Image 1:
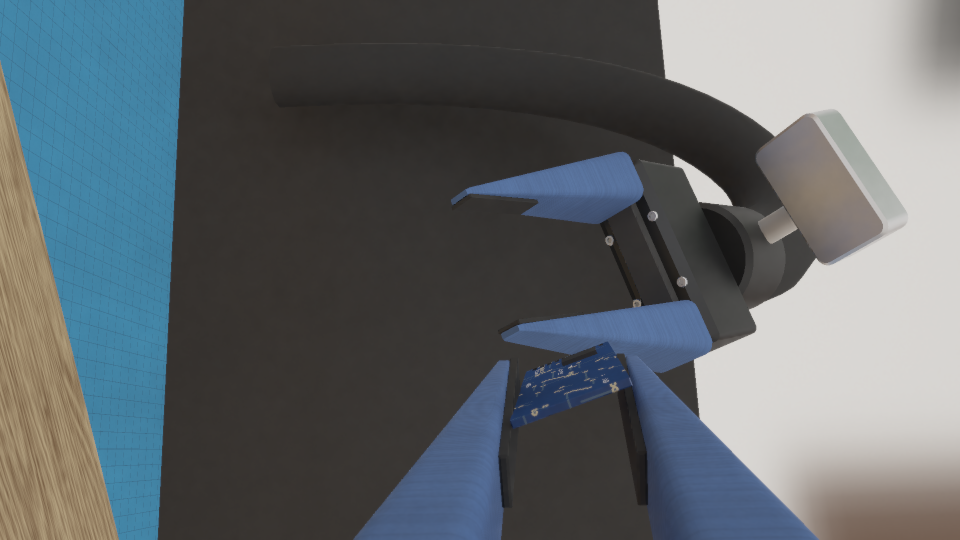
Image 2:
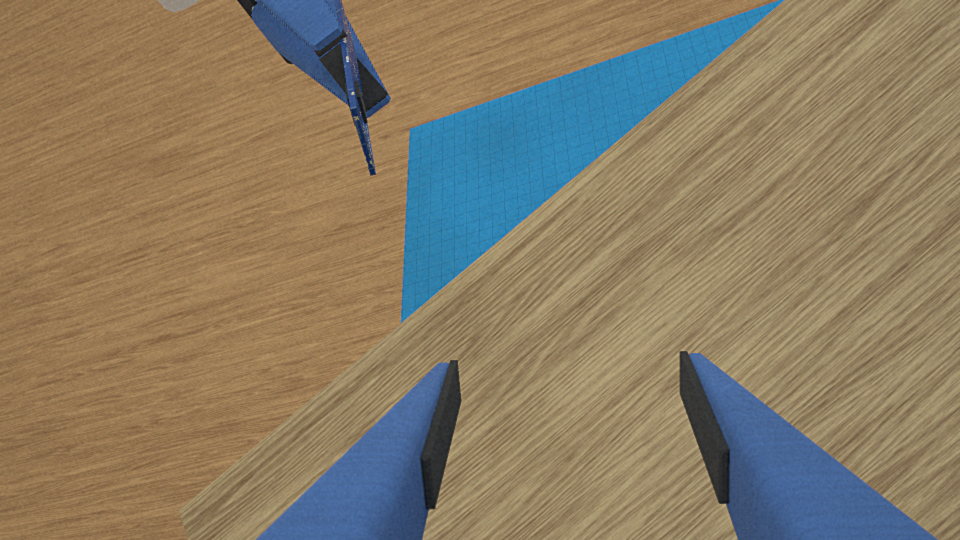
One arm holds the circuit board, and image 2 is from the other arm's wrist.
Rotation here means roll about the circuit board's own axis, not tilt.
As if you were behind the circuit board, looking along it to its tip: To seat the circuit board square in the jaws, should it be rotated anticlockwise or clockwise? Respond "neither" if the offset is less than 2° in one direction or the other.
Clockwise
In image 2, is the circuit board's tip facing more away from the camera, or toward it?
Toward
